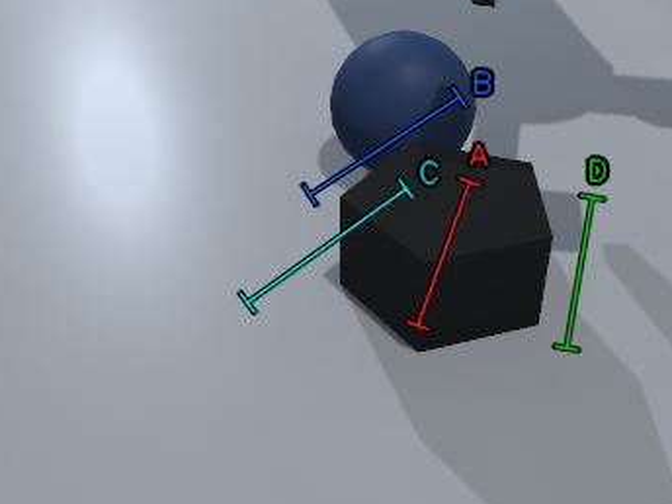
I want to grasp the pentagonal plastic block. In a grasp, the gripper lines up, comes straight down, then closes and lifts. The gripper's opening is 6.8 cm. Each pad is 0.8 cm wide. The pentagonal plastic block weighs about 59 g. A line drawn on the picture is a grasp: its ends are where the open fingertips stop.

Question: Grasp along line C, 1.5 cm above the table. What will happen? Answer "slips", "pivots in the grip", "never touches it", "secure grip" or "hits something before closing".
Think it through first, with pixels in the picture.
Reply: Open fingertips: (247, 302) and (406, 188)
Way in: a finger hits the pentagonal plastic block at (418, 150).
Answer: hits something before closing
